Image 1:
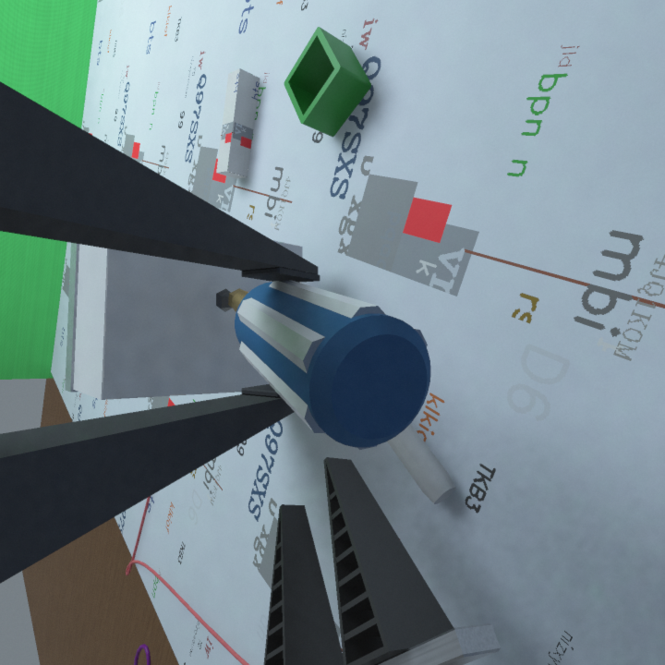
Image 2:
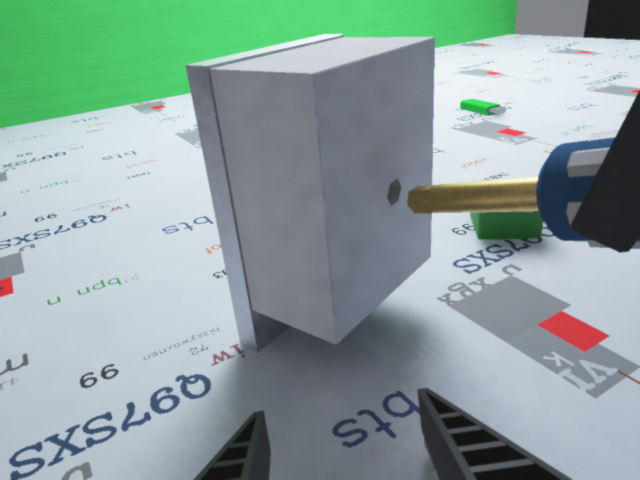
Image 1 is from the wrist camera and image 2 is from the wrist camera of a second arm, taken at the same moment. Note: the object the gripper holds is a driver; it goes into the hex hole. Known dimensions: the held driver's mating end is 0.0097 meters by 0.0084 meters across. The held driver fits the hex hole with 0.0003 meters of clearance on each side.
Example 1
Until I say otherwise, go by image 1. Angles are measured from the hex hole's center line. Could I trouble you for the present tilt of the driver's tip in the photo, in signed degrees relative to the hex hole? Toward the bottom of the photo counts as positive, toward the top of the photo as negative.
-9°
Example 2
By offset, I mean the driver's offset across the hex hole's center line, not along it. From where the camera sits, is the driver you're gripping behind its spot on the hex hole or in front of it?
Behind
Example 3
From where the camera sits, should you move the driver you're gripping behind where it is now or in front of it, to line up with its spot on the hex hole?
In front
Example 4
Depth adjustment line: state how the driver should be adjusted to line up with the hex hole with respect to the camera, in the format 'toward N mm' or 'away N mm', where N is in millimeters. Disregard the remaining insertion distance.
toward 1.4 mm
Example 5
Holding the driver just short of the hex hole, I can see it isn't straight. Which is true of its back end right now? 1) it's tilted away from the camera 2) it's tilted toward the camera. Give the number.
2
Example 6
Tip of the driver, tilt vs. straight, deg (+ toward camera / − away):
-19°
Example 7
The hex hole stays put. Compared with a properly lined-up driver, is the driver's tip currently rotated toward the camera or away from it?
The tip is rotated 19° away from the camera.
